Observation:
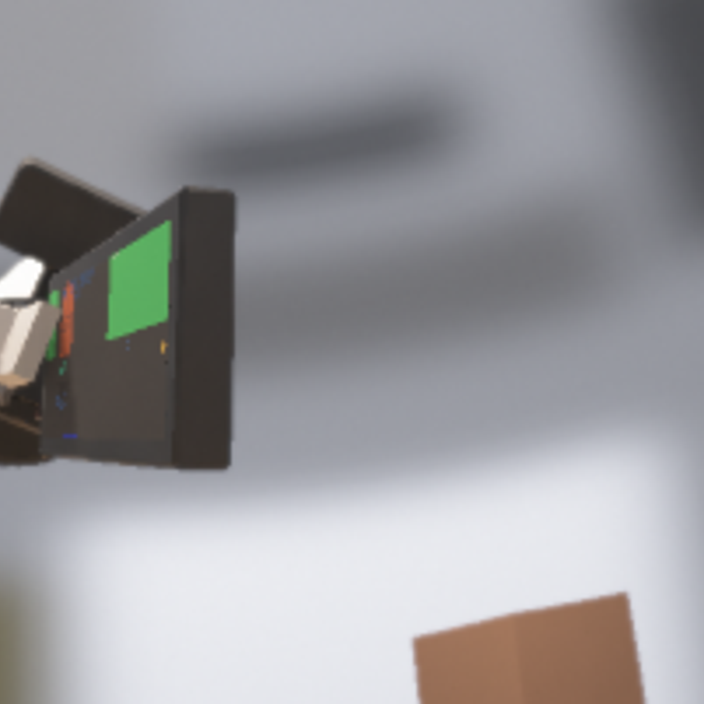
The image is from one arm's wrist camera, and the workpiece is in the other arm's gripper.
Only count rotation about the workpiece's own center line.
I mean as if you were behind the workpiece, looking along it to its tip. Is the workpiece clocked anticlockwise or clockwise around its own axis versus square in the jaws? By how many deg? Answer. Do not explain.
Clockwise, 18.7 degrees
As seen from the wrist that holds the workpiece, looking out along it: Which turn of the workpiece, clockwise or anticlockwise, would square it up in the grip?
Anticlockwise
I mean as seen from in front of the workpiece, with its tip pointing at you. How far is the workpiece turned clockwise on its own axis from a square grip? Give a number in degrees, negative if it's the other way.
-18.7
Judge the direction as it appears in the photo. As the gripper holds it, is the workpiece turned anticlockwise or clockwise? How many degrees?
Anticlockwise, 18.7 degrees
